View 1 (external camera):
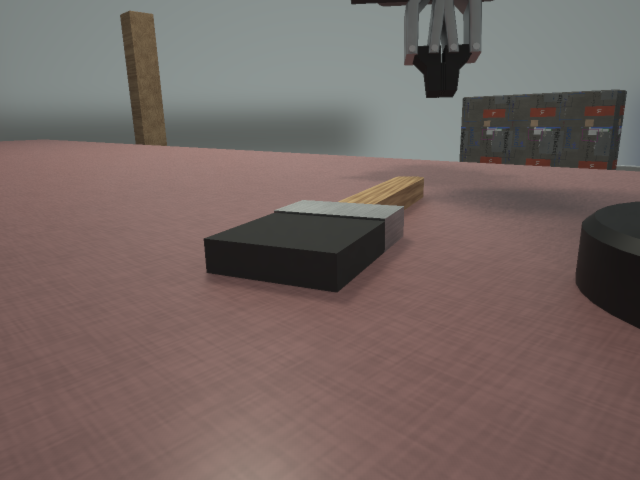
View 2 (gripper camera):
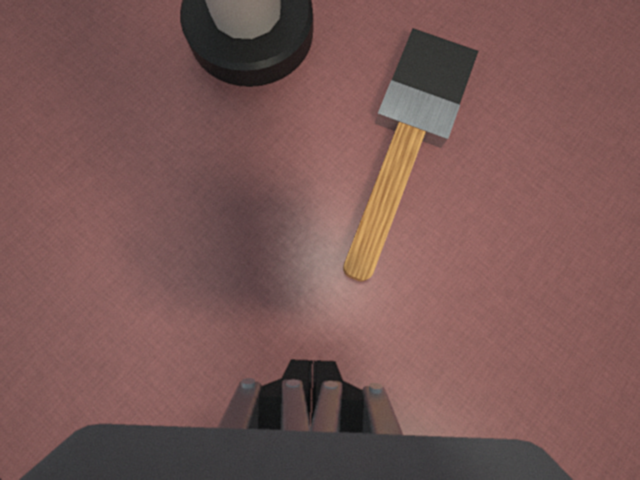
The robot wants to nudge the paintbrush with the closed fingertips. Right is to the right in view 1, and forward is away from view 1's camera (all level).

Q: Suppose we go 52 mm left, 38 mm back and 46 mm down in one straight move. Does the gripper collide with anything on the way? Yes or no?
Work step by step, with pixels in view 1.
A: Path of the gripper's tip: [441, 94] to [372, 166]
Height above the table: 64 mm to 18 mm
Nothing is in the way.
Answer: No
